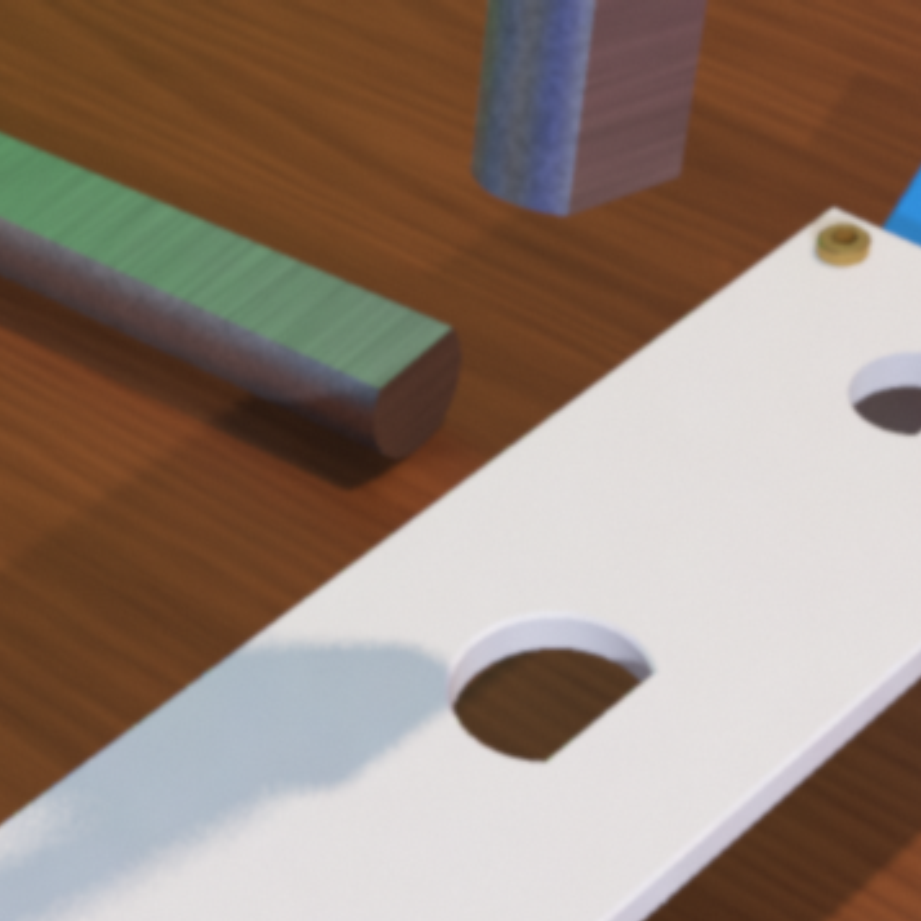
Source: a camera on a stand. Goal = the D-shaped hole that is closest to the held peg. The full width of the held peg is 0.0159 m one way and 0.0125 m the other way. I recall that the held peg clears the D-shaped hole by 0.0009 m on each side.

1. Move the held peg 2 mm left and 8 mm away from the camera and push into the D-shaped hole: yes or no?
No. That move goes the wrong way. Tilt the held peg's back end 7 deg left and 14 deg towards the camera, pivoting on its leading end. Shift the held peg 2 mm left and 8 mm towards the camera. Then guide it straight in.
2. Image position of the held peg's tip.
x=577, y=177
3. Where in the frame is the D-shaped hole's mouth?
x=551, y=685
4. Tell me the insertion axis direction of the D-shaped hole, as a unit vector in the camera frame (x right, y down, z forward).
[0.09, 0.62, 0.78]
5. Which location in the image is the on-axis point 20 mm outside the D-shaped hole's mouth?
x=550, y=506
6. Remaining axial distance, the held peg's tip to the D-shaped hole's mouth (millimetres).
45 mm
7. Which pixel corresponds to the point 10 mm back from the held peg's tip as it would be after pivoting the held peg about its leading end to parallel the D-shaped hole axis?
x=577, y=54
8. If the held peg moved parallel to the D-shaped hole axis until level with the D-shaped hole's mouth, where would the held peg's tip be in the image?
x=576, y=619
